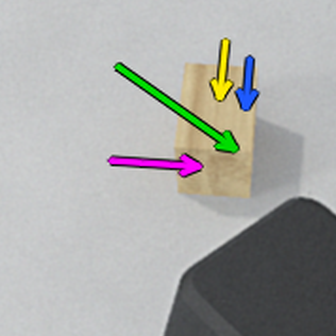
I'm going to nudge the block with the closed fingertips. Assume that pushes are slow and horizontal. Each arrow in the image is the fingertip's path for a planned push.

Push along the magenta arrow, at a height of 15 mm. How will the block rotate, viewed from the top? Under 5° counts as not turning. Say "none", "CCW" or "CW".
CCW
